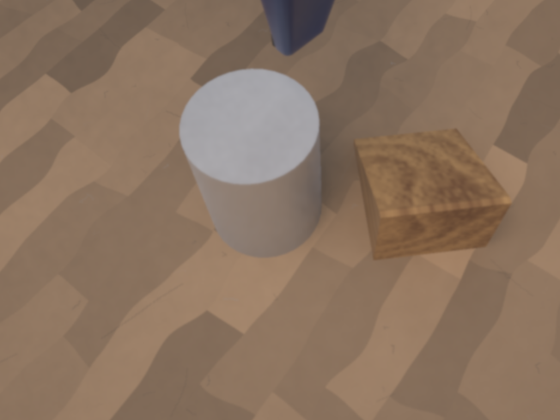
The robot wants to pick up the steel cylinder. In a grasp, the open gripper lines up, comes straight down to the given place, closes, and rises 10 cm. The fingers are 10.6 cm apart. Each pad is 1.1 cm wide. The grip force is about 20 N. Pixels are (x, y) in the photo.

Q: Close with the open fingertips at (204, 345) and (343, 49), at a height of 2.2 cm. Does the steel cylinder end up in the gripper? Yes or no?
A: Yes
